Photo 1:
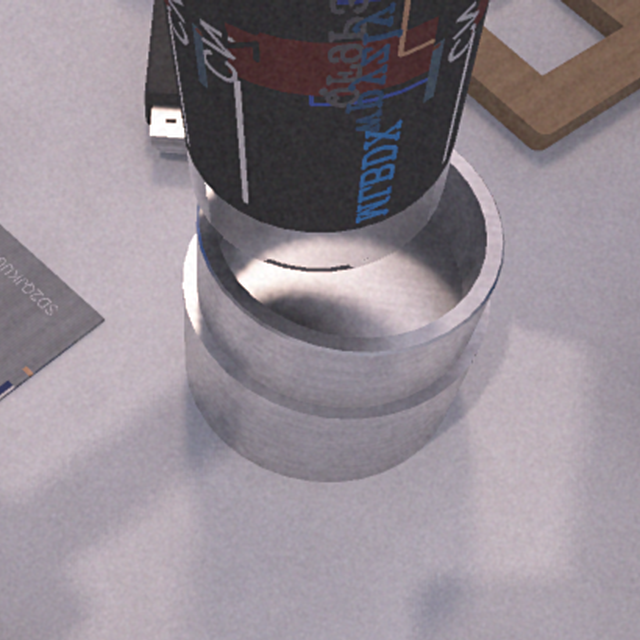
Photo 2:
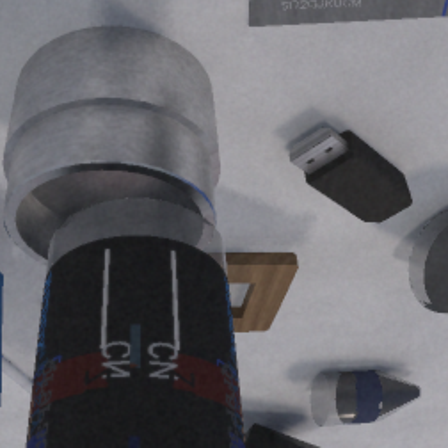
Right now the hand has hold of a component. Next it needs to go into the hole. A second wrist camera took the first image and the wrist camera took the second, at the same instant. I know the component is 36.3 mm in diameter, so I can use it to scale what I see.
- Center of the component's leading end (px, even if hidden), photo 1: [317, 171]
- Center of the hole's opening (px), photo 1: [352, 221]
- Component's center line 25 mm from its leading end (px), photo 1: [323, 35]
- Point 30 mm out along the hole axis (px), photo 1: [389, 58]
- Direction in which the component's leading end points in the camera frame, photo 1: [0.01, 0.35, 0.94]
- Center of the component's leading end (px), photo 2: [136, 250]
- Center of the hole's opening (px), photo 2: [109, 228]
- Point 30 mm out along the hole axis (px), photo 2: [105, 354]
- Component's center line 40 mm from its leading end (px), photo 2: [135, 424]
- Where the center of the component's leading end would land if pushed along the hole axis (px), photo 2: [137, 221]
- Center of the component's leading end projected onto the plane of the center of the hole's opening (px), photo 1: [311, 205]
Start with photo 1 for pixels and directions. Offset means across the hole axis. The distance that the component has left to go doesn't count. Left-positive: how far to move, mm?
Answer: -6.4 mm
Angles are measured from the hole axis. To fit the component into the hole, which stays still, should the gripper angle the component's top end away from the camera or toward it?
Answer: Angle the top end 6 degrees away from the camera.
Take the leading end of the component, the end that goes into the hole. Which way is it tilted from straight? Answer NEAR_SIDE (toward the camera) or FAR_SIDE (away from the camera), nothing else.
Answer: FAR_SIDE
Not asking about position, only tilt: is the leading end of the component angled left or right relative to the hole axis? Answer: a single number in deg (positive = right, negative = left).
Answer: +4
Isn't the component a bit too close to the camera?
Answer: No
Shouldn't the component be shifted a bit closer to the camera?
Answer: Yes
